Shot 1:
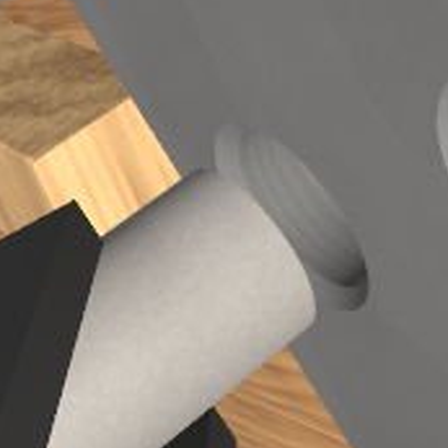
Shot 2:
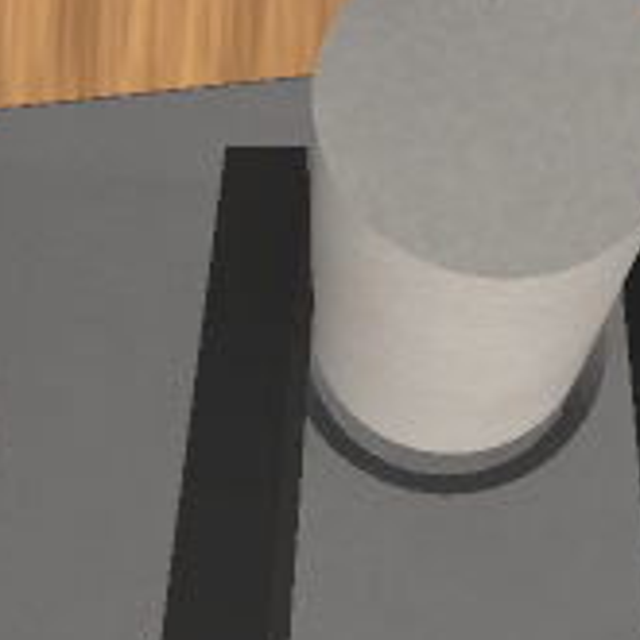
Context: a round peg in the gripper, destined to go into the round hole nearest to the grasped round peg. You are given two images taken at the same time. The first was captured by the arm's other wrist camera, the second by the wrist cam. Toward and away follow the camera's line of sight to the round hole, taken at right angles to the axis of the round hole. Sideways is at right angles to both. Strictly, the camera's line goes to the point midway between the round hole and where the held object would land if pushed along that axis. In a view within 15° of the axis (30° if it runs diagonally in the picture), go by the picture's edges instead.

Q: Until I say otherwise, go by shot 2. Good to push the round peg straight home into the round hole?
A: Yes. It's lined up and straight, so slide it straight in.
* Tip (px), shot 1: (248, 249)
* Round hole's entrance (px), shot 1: (288, 218)
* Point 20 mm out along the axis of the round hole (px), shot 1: (158, 318)
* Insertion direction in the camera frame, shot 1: [0.74, -0.52, 0.43]
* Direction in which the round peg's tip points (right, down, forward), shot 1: [0.74, -0.52, 0.43]
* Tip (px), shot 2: (450, 314)
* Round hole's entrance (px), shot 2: (446, 333)
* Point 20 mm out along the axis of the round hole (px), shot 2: (461, 268)
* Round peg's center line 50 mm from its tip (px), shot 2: (499, 107)
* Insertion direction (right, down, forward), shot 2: [-0.06, 0.35, 0.94]
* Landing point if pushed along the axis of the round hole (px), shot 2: (445, 333)
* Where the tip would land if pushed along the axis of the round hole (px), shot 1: (288, 218)
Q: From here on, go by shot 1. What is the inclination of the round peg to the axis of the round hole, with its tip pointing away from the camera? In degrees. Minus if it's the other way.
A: 0
